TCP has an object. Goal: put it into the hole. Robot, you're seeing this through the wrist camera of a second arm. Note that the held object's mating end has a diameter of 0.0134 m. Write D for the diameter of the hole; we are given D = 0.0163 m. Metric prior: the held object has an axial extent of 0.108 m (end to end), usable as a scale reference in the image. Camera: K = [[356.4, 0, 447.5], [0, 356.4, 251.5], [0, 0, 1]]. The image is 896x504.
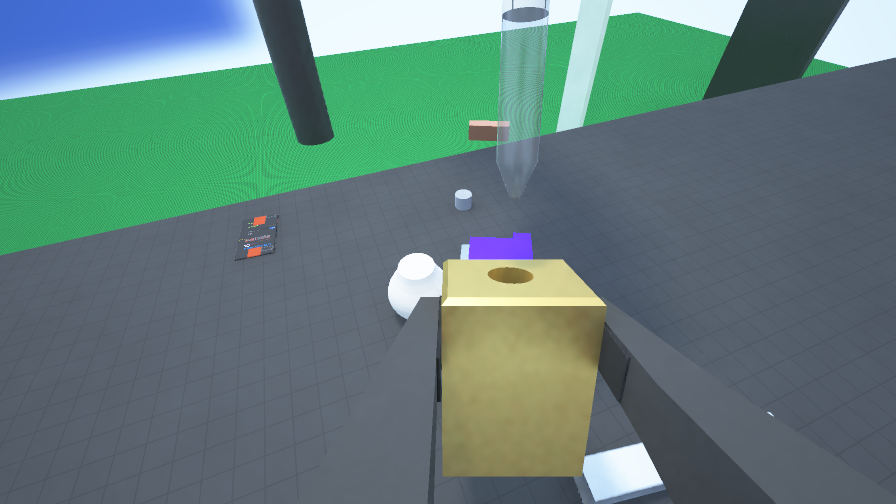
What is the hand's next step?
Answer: It's lined up and straight, so slide it straight in.
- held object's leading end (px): (514, 198)
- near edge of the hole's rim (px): (509, 283)
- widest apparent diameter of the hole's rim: 46 px
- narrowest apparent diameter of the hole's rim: 16 px
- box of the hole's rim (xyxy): [487, 267, 533, 283]
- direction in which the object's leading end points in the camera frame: [0.00, 0.95, 0.30]
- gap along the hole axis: 27.7 mm
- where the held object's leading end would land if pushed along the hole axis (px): (510, 274)
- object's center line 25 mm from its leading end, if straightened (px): (519, 118)
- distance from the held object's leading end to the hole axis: 0.0 mm
